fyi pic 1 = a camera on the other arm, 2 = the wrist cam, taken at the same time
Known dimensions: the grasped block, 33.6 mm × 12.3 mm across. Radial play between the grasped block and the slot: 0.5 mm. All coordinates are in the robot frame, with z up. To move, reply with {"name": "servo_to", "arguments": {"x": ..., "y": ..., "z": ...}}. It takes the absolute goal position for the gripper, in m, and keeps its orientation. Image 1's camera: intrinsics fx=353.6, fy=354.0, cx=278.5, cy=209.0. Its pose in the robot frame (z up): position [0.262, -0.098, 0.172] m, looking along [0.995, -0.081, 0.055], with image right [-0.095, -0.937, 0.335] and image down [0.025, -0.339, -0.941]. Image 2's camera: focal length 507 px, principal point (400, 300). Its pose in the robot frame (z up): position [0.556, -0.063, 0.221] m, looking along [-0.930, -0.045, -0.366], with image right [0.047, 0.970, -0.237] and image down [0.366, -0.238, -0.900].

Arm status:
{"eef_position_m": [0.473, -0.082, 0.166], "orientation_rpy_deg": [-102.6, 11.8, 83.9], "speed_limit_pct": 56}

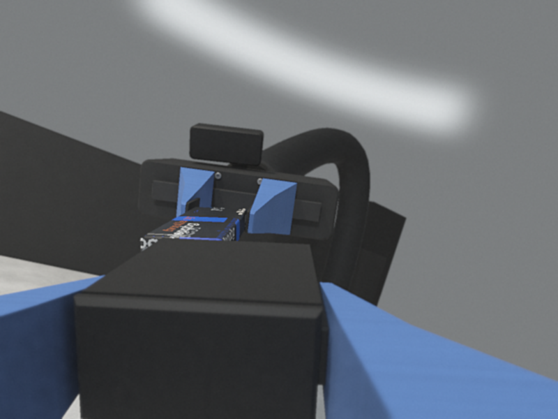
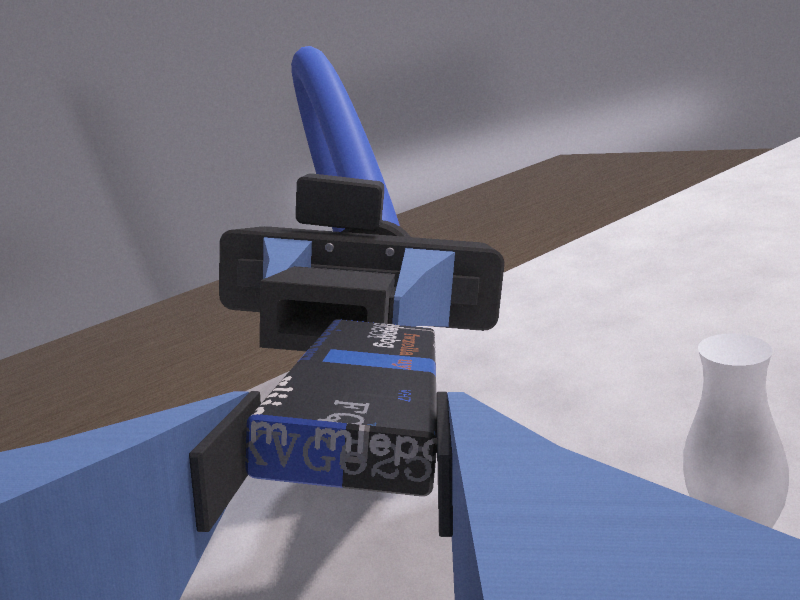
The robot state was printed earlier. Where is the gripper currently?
[0.473, -0.082, 0.166]
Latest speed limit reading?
56%
